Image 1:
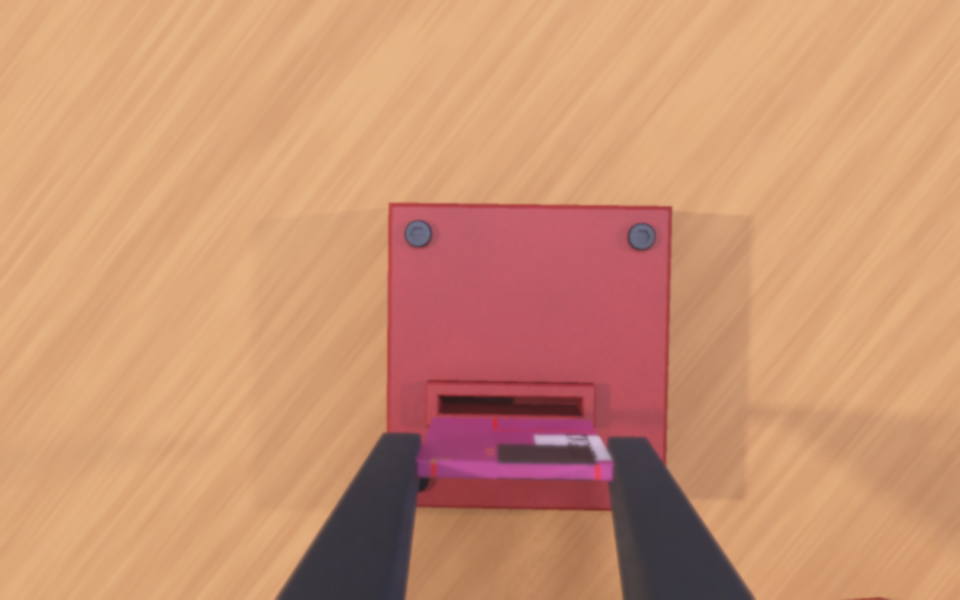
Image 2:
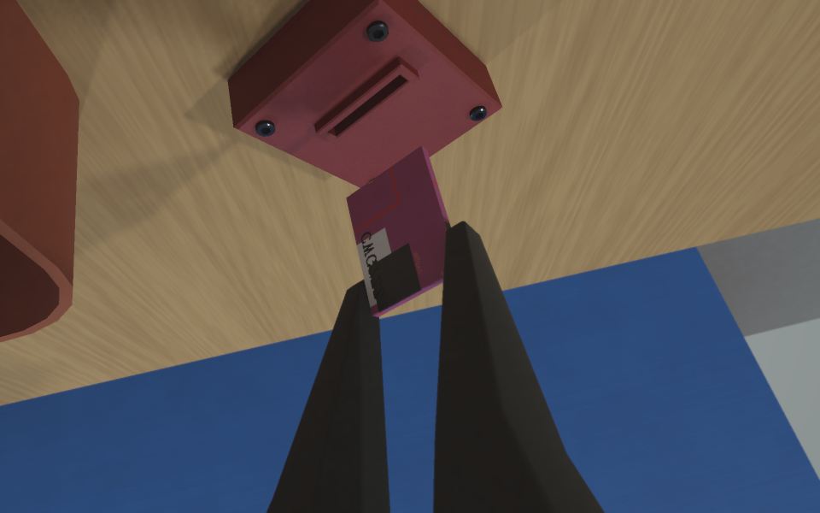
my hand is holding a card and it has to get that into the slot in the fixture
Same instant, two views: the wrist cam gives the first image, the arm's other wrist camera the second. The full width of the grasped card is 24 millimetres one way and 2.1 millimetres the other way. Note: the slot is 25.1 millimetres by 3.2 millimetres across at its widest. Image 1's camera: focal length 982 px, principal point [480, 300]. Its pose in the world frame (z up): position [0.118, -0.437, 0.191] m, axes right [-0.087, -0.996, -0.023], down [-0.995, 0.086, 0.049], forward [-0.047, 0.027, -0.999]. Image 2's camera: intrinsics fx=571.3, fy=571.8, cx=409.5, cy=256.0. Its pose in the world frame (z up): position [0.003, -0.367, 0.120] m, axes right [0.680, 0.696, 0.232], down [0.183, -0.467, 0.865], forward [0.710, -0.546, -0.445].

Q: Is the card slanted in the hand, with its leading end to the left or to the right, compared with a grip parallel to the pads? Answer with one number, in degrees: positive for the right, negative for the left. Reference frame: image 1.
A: -0.3
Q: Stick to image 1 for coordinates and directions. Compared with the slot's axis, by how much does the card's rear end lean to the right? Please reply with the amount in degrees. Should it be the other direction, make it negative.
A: 0.3
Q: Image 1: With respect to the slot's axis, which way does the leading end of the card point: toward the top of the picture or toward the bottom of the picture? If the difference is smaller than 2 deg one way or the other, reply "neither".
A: neither
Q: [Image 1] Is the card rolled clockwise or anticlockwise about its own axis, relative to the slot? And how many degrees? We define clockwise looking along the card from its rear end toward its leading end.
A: 0.0 deg
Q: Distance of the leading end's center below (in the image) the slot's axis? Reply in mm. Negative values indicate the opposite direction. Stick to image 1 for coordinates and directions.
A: -0.3
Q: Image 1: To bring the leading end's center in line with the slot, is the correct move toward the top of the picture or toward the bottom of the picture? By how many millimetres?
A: Down, 0.3 mm
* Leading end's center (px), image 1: [511, 425]
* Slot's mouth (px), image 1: [510, 406]
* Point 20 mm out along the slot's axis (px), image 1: [511, 426]
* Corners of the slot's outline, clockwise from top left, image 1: [438, 395], [582, 398], [582, 416], [438, 414]
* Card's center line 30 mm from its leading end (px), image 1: [514, 467]
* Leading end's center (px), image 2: [384, 173]
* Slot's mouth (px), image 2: [366, 108]
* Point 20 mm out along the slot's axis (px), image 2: [383, 171]
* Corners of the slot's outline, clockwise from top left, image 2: [327, 132], [400, 75], [408, 81], [336, 137]
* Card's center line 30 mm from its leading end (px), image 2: [414, 286]
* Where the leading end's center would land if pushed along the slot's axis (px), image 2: [367, 108]
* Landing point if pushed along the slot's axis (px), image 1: [510, 404]
